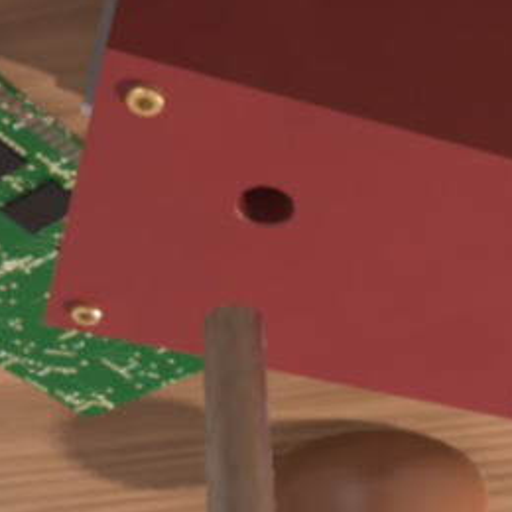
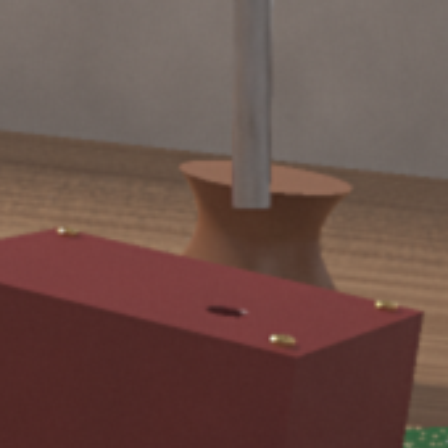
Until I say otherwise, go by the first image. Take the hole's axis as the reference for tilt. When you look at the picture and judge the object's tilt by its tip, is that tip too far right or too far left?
The tip is too far left.

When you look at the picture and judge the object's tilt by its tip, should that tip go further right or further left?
The tip should go further right.

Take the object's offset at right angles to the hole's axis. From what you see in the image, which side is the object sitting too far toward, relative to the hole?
The left

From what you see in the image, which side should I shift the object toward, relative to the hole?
The right

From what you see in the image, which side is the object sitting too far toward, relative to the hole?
The left

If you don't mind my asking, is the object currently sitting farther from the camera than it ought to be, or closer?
closer
